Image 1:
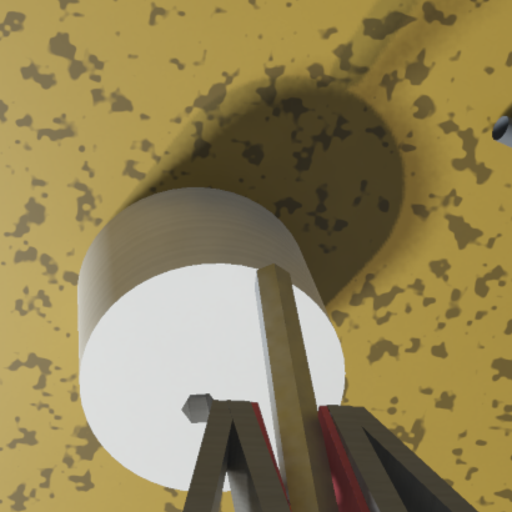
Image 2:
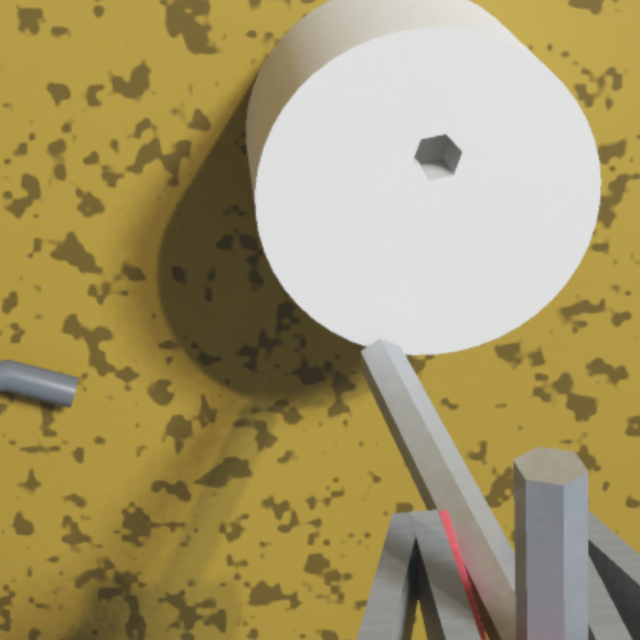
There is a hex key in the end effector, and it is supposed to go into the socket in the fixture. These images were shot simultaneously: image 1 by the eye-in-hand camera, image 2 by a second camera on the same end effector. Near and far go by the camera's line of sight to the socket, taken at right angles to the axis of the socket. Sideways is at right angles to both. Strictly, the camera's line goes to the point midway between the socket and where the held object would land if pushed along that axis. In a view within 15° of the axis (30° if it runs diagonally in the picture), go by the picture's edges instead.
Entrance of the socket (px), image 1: [200, 408]
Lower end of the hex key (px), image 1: [271, 279]
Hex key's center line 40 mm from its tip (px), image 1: [301, 452]
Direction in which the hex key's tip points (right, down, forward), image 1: [0.12, -0.29, 0.95]
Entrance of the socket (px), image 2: [437, 157]
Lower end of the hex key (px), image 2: [380, 358]
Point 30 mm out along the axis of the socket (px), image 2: [495, 258]
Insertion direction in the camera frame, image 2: [0.00, -0.27, 0.96]
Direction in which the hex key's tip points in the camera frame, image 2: [-0.10, -0.28, 0.95]
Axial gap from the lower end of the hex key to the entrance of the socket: 2.0 mm
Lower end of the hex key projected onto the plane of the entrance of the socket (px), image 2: [378, 350]
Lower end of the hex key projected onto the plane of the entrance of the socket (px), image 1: [269, 272]
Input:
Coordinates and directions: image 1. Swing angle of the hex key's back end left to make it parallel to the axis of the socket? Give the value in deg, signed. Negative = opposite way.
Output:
-5
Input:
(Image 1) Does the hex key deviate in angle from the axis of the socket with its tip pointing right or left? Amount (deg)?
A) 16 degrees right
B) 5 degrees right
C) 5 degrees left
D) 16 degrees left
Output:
B
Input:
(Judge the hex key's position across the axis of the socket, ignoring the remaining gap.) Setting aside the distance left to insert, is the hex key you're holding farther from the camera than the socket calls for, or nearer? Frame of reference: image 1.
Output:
Nearer
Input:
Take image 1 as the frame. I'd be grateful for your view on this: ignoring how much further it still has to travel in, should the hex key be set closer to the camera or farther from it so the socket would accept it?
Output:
farther
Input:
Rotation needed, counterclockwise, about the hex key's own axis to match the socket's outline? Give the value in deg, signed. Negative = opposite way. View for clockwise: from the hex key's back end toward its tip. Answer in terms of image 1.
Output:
-22
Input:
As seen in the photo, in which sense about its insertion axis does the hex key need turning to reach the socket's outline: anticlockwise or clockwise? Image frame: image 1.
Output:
clockwise
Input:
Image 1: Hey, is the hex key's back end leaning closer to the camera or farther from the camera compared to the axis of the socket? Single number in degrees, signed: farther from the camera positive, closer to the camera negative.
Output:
-3
